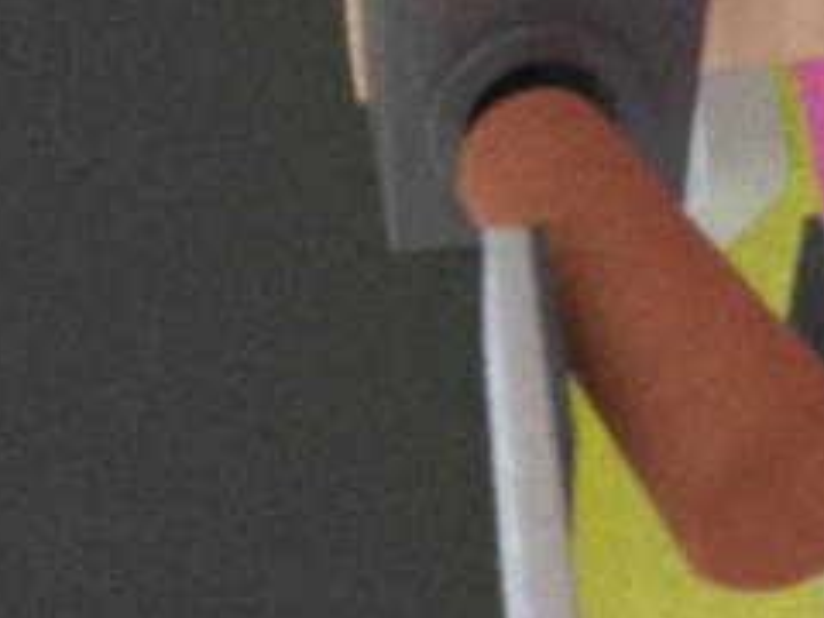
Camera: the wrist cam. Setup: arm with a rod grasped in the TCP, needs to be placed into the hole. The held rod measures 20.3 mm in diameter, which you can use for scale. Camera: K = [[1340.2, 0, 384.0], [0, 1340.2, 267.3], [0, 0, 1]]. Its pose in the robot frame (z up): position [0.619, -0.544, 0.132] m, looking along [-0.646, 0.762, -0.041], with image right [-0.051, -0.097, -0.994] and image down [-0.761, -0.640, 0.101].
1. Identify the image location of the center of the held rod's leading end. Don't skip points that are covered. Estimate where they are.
(531, 159)

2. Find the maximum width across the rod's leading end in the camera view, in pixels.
142 px

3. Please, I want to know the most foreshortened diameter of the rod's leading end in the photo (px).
117 px

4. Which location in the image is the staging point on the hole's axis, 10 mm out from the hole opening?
(556, 171)

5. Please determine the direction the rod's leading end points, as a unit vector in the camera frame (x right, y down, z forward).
[-0.24, -0.52, 0.82]

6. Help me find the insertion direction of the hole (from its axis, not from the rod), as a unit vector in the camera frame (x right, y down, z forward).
[-0.10, -0.64, 0.76]

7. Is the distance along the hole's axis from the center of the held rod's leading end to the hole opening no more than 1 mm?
no

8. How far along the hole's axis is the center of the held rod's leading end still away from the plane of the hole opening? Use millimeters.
6.9 mm

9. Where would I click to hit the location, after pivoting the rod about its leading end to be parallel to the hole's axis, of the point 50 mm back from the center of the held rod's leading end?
(622, 451)

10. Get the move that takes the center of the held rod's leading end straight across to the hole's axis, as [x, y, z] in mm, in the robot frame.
[0.0, 0.0, -2.6]

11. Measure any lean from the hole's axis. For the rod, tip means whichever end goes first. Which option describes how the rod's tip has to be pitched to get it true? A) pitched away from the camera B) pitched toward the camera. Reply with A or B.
B

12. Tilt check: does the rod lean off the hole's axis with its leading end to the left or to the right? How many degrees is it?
left, 11°

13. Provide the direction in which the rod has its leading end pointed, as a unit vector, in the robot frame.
[-0.13, 0.98, 0.16]

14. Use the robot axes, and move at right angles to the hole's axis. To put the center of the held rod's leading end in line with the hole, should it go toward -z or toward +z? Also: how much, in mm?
-z, 2.6 mm

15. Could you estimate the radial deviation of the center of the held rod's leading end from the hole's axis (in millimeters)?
2.6 mm
